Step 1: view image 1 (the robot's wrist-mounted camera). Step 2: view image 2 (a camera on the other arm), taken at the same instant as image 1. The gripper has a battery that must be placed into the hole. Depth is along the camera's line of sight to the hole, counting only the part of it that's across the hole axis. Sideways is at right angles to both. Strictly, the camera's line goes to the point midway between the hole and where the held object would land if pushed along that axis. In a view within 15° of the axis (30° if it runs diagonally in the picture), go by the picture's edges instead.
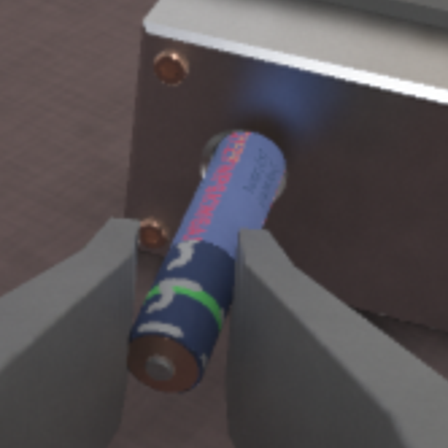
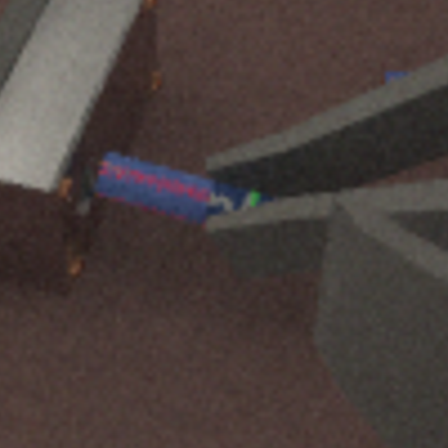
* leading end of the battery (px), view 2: (102, 173)
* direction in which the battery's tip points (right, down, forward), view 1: [0.29, -0.61, 0.74]
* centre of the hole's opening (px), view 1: (243, 169)
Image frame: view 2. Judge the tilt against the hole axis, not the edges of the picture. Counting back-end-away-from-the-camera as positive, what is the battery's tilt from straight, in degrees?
5.2 degrees
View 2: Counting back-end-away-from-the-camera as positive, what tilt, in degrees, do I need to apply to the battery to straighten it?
-5.2 degrees
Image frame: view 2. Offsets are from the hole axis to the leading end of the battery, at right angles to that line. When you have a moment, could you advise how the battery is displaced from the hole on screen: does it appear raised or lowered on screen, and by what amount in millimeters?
Raised, 3.7 mm
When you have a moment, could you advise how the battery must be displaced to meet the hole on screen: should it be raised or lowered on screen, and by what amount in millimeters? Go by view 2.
Lowered, 3.7 mm
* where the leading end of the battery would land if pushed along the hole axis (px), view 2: (88, 170)
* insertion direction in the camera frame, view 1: [0.29, -0.52, 0.80]
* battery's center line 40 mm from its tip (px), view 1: (171, 342)
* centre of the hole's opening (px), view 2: (88, 186)
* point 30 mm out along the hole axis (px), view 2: (211, 213)
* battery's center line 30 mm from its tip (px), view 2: (226, 208)
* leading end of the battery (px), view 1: (250, 159)
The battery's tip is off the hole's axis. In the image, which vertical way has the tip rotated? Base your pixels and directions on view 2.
Up
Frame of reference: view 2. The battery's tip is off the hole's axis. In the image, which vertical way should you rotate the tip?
Down
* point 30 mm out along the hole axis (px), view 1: (186, 279)
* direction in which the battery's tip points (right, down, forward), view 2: [-0.95, -0.26, 0.17]
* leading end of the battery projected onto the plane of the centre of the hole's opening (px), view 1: (256, 149)
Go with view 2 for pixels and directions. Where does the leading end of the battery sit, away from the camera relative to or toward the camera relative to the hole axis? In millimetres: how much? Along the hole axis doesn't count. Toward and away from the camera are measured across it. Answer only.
toward, 2.3 mm
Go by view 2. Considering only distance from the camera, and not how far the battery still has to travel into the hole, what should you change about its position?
Move it farther from the camera
